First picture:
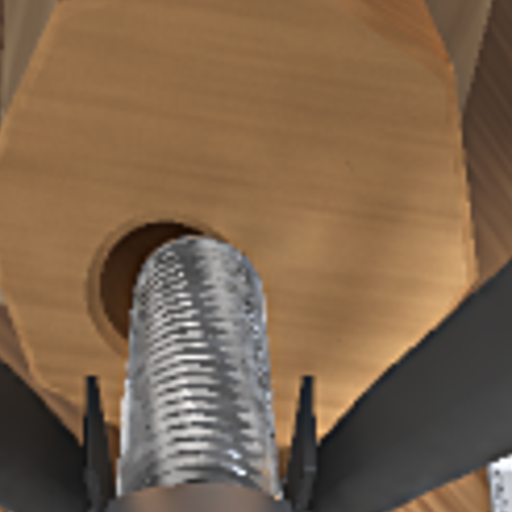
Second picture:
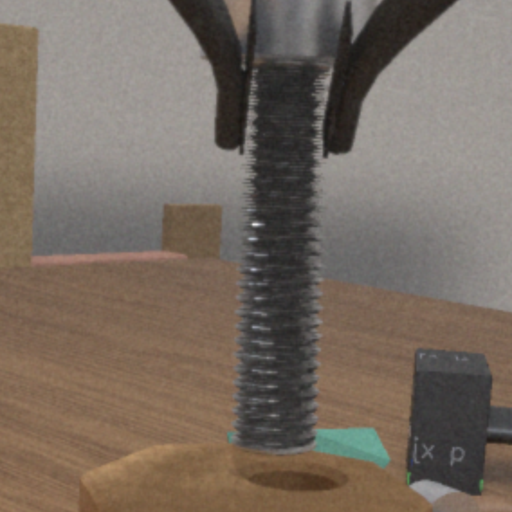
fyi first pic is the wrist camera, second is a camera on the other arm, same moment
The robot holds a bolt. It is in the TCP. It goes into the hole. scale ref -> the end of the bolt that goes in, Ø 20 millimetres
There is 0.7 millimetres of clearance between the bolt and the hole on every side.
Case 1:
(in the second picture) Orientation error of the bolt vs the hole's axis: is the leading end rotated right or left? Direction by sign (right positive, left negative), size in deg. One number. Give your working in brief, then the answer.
Leading end at (274, 446)
50 mm back along its center line: (281, 225)
If it were straight, that would be at (288, 226)
The difference has a component of 6.9 px left
At about 4.53 px/mm, that's 6.9 / 4.53 = 1.5 mm
Its back end leans asin(1.5 / 50) = 2° that way, so its leading end points right
So: +2
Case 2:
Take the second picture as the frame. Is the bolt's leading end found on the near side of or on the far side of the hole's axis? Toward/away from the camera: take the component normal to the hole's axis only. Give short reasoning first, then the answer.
The second picture: leading end at (274, 446), hole at (294, 475)
The first picture: leading end at (198, 297), hole at (166, 295)
Let g be the gap along the axis, d the offset away from the second picture's camera, and s the offset to the right in the second picture
s ≈ -5.0 mm
In the second picture it looks 6.2 mm out along the axis: 0.96 g + 0.28 d = 6.2
In the first picture it looks -0.3 mm out along the axis: 0.37 g + 0.93 d + 0.02 s = -0.3
Solving: g = 7.4 mm, d = -3.2 mm
So: near side
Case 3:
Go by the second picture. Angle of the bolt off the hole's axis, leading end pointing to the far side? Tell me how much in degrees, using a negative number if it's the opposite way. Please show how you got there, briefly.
If it were straight, the bolt would be seen about 75° from end-on
It's seen about 77° from end-on
Its back end leans 77 - 75 = 2° to the far side, so its leading end points to the near side
So: -2
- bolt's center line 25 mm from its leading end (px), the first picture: (198, 373)
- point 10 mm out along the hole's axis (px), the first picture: (163, 320)
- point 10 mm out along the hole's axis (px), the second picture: (297, 433)
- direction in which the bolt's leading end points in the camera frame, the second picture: [-0.04, 0.99, 0.15]
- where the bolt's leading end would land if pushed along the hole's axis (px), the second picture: (271, 477)
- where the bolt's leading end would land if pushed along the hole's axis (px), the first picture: (200, 279)
